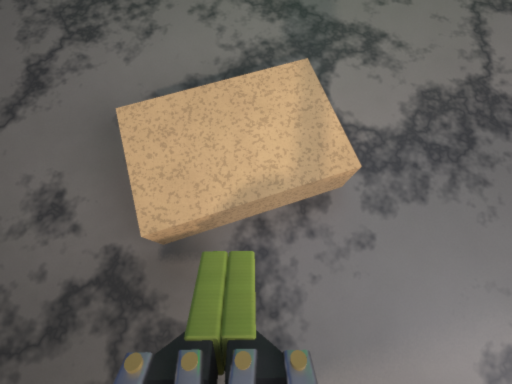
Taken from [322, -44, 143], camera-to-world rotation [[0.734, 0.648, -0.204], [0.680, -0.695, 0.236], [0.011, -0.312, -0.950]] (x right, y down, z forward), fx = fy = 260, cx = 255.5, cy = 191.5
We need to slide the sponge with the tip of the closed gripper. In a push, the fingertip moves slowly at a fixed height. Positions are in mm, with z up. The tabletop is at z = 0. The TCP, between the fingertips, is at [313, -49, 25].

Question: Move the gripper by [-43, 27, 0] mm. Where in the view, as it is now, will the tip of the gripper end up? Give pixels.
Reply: [206, 166]

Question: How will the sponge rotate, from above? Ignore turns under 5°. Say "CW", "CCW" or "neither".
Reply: CW

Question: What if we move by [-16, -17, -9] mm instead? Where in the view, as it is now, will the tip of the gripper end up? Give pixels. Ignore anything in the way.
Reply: [180, 275]

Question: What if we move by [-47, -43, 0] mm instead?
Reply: [81, 272]
